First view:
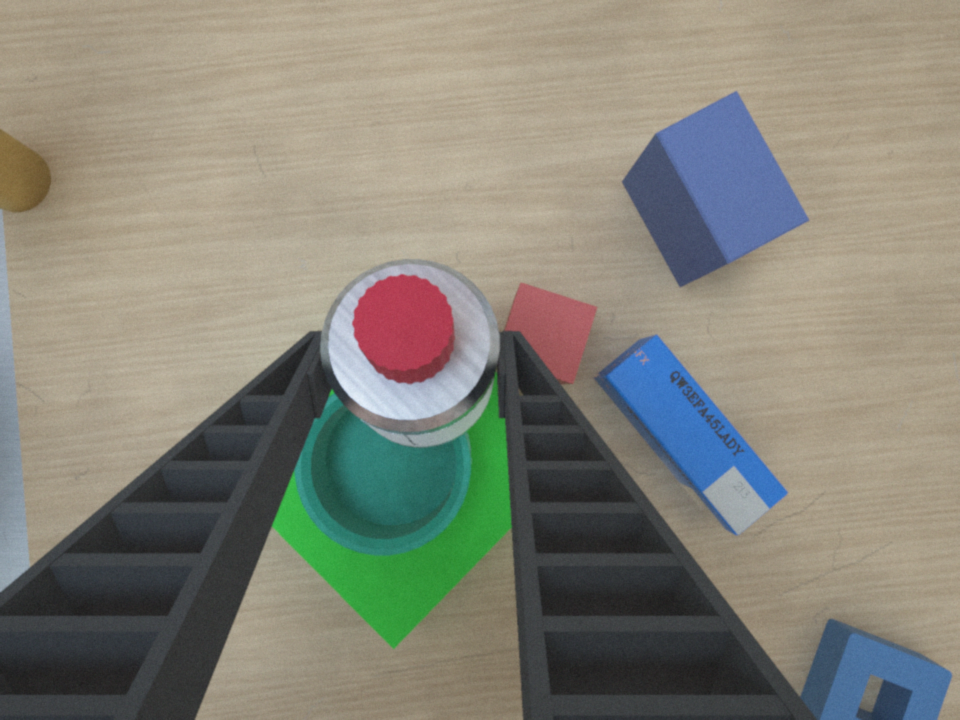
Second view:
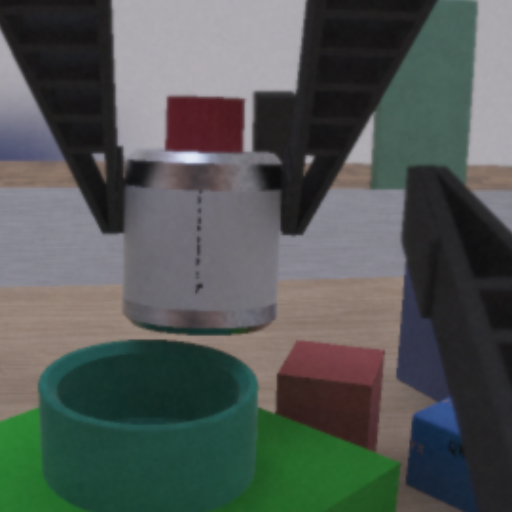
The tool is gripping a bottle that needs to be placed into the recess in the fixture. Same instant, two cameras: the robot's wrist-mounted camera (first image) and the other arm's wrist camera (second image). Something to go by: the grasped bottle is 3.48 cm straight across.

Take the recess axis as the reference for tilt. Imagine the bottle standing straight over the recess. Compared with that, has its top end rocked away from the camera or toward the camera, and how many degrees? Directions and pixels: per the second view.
Away from the camera, 11 degrees.
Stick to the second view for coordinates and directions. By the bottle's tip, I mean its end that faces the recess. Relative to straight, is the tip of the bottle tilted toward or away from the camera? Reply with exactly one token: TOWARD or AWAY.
TOWARD
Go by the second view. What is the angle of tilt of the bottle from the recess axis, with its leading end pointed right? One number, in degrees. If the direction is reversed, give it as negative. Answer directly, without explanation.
-1
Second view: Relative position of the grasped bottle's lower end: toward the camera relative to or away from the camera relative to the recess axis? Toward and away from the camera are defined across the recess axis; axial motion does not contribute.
away
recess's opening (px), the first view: x=382, y=466
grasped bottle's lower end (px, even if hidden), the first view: x=423, y=379
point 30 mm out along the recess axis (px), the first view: x=359, y=485
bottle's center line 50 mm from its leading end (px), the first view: x=403, y=322
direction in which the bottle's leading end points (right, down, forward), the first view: [-0.02, 0.23, 0.97]
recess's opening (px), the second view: x=148, y=379
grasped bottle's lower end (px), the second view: x=199, y=322
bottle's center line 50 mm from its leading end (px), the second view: x=205, y=99
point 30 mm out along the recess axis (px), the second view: x=148, y=241
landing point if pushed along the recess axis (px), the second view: x=198, y=339
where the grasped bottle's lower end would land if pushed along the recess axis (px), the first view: x=424, y=379
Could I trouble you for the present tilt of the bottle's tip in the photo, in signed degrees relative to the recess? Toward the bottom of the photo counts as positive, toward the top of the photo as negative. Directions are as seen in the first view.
+11°
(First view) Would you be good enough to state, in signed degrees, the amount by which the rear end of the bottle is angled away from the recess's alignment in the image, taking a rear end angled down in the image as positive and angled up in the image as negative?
-11°
